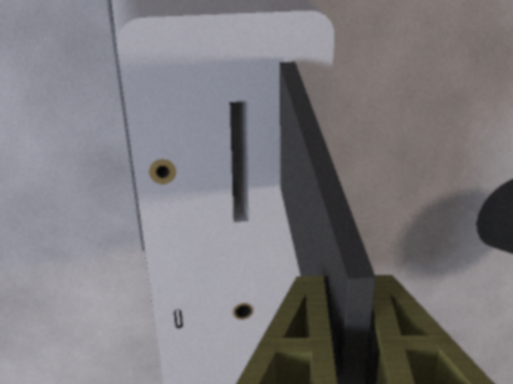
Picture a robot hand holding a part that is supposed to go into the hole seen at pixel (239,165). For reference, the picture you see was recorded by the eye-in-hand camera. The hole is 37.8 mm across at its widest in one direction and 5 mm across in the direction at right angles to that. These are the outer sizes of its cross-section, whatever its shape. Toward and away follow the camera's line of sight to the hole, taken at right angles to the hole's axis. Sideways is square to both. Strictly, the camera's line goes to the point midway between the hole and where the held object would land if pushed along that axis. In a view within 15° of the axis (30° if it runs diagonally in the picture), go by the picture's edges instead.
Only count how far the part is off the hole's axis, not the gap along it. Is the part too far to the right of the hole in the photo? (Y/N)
Y
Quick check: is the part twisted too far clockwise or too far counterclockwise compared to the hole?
counterclockwise
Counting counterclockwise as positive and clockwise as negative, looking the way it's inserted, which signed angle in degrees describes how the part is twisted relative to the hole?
2°
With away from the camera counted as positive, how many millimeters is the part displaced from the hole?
-5 mm
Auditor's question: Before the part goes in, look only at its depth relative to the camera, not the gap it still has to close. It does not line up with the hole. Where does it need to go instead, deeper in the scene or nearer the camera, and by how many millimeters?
Deeper in the scene, 5 mm
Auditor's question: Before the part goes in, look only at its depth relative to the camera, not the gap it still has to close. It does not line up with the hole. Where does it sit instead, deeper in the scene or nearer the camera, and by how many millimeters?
Nearer the camera, 5 mm
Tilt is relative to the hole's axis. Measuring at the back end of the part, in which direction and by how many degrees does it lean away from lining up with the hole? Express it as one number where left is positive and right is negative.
+6°
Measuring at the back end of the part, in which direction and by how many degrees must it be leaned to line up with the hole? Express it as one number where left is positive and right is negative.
-6°
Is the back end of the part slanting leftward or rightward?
It slants leftward.
